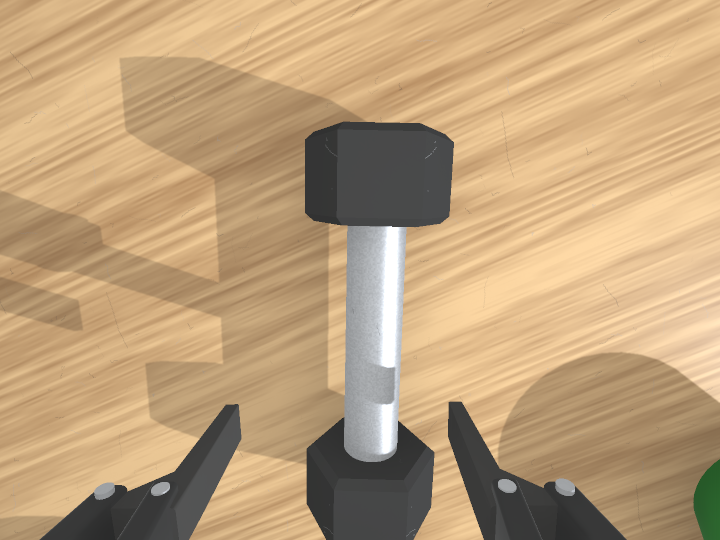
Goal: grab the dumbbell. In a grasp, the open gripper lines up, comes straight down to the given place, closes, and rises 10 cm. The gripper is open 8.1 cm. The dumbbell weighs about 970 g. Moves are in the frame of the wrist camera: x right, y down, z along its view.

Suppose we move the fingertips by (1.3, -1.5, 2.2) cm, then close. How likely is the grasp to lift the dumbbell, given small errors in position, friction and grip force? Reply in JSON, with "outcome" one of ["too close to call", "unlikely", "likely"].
{"outcome": "too close to call"}

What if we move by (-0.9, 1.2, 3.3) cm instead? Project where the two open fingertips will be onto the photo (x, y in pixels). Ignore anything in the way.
(242, 419) and (413, 417)

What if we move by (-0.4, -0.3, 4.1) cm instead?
(257, 383) and (421, 380)

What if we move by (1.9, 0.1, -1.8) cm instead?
(278, 445) and (514, 443)
